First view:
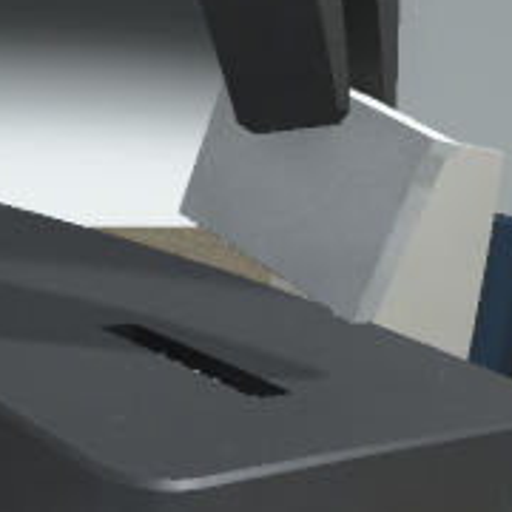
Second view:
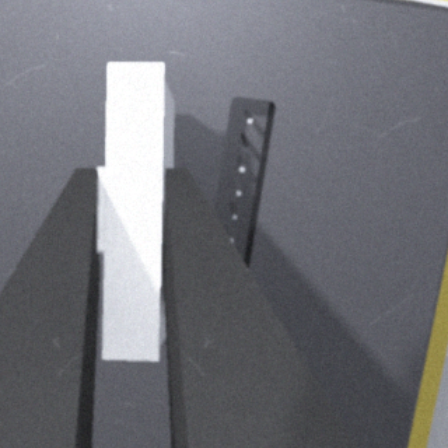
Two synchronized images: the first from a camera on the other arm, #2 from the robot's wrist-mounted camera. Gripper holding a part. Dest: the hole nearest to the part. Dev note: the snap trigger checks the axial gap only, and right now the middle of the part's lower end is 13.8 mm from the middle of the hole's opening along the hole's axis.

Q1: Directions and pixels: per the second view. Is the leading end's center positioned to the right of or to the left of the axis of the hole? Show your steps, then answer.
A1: Leading end at (151, 214), hole at (237, 207)
Gap along the axis ≈ 13.8 mm
Pushed straight in, it lands at (153, 194)
Its miss has a component of 83.3 px to the left
Scale that way ≈ 5.91 px/mm
Offset = 83.3 / 5.91 = 14.1 mm
Final answer: left
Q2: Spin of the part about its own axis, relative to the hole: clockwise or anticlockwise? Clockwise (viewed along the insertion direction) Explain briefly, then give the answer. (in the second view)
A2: Across its leading end, its midline runs from (149, 331) to (153, 97)
Matched to the hole, that would run from (133, 330) to (168, 98)
So it's rolled about 8° anticlockwise
Final answer: anticlockwise
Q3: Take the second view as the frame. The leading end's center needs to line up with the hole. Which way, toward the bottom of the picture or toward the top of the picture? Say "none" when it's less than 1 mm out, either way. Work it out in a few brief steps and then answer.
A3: Leading end at (151, 214), hole at (237, 207)
Gap along the axis ≈ 13.8 mm
Pushed straight in, it lands at (153, 194)
Its miss has a component of 12.2 px toward the top of the picture
Scale that way ≈ 5.75 px/mm
Offset = 12.2 / 5.75 = 2.1 mm
Final answer: down
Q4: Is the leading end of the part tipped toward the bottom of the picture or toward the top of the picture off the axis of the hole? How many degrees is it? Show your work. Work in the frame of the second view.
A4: Leading end at (151, 214)
20 mm back along its center line: (139, 211)
If it were straight, that would be at (146, 249)
The difference has a component of 36.4 px toward the top of the picture
At about 7.05 px/mm, that's 36.4 / 7.05 = 5.2 mm
Its back end leans asin(5.2 / 20) = 15° that way, so its leading end points toward the bottom of the picture
Final answer: 15 degrees down
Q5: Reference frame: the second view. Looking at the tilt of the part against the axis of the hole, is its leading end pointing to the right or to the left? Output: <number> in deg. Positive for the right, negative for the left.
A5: 3
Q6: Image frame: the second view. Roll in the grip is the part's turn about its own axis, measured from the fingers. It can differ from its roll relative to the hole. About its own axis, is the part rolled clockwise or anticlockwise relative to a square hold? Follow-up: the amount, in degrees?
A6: 1 degree clockwise
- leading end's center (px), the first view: (271, 263)
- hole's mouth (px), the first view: (188, 356)
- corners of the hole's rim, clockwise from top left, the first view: (96, 326), (134, 323), (294, 393), (254, 398)
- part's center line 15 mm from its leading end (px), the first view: (306, 175)
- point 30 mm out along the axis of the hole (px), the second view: (247, 257)
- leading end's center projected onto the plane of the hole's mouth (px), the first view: (260, 349)
